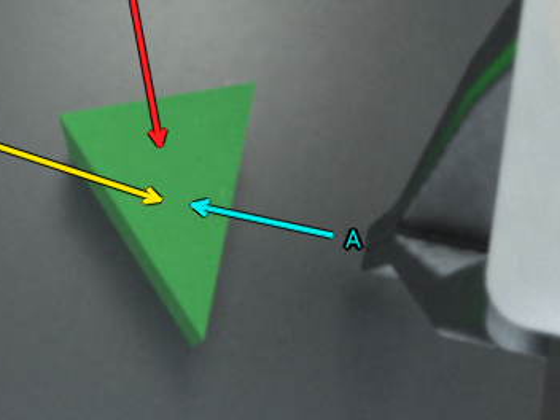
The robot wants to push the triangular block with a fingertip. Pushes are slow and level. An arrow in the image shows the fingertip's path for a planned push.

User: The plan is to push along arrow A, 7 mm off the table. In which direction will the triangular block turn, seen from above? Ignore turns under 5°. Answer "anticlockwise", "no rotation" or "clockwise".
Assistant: no rotation
